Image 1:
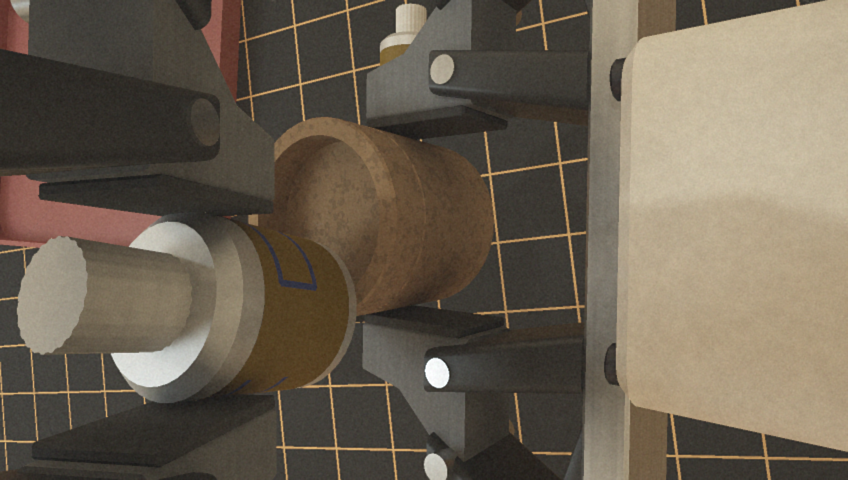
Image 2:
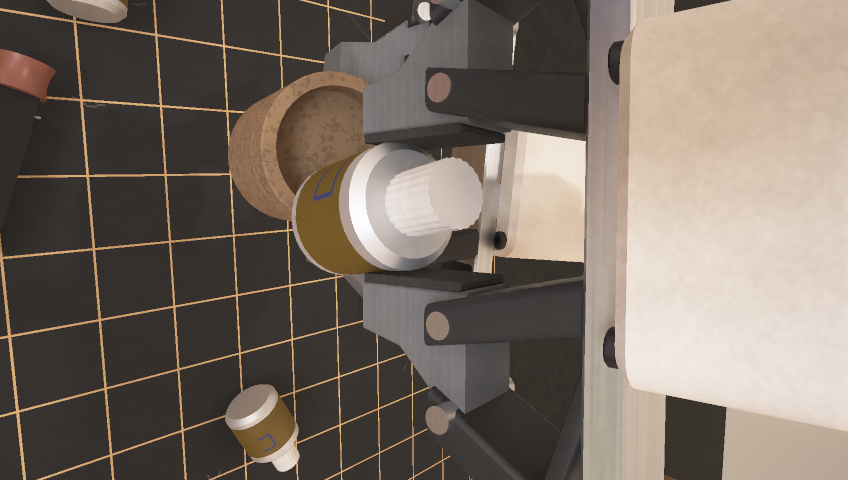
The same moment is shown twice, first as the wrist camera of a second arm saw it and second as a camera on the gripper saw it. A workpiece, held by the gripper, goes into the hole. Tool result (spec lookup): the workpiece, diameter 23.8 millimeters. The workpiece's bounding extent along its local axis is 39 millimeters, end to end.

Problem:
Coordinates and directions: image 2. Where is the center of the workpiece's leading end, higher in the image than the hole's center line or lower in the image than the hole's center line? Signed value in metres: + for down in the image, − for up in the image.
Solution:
0.015

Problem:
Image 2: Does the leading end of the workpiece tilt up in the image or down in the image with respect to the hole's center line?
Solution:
Down

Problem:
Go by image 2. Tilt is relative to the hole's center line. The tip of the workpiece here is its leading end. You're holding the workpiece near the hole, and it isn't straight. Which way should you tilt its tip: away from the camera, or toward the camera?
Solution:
away

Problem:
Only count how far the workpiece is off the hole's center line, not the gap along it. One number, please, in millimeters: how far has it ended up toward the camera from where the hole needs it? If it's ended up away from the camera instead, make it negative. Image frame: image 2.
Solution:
+2 mm

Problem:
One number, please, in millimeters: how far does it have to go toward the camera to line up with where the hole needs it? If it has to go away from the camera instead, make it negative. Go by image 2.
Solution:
-2 mm

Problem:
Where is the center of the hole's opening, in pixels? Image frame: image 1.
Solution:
(313, 219)

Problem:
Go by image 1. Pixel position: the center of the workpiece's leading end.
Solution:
(303, 312)

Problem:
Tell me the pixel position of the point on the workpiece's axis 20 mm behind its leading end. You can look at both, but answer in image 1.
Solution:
(205, 305)

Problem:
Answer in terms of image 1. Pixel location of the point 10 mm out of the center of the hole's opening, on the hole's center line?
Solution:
(265, 217)

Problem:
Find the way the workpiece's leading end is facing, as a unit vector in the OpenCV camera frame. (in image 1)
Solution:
[0.45, 0.18, 0.87]

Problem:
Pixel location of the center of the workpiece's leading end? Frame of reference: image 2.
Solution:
(338, 221)

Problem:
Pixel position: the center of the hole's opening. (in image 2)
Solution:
(340, 150)

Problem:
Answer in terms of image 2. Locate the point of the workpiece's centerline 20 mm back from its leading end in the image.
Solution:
(389, 209)

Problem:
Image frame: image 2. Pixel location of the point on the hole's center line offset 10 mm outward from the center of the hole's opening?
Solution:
(358, 148)

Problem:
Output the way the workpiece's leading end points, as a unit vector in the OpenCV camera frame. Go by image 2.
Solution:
[-0.61, 0.10, 0.79]

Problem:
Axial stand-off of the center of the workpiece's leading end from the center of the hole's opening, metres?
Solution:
0.002 m

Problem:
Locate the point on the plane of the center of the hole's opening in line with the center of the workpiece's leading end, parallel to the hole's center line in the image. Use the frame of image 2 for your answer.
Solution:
(334, 220)

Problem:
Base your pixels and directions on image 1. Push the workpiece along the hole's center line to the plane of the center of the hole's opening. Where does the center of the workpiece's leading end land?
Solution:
(313, 311)
